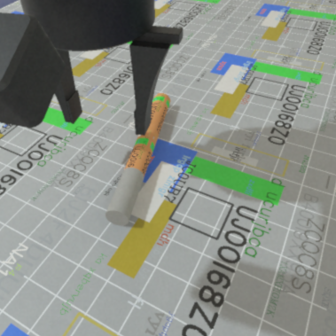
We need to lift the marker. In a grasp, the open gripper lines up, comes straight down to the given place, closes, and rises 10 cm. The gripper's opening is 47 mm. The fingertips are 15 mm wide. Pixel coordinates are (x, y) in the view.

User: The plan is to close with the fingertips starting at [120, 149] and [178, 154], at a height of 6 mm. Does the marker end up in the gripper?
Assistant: Yes
